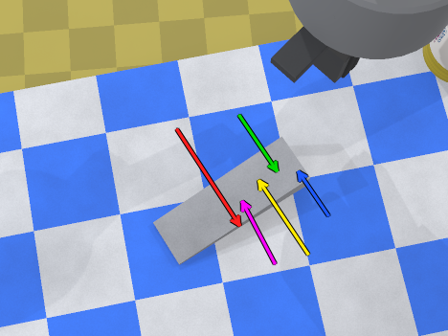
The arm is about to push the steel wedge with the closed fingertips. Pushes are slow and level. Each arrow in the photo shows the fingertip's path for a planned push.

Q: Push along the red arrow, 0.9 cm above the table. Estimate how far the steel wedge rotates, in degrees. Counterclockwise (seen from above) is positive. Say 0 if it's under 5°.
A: 48
